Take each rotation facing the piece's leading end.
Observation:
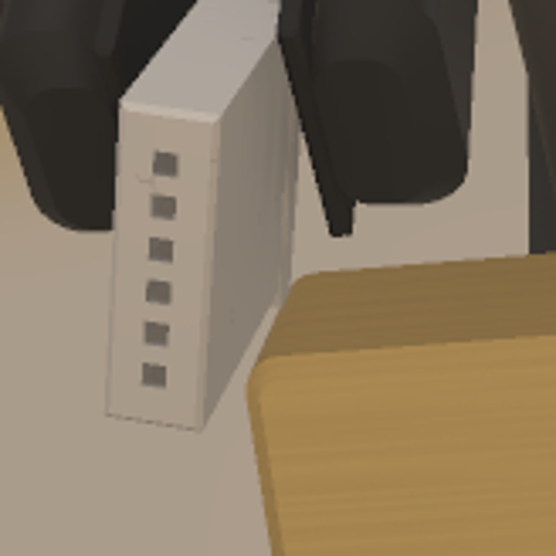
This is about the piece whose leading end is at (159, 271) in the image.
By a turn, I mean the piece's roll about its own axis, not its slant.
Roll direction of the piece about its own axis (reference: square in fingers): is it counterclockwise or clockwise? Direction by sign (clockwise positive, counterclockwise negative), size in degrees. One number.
13
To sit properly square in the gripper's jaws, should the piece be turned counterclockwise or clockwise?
counterclockwise
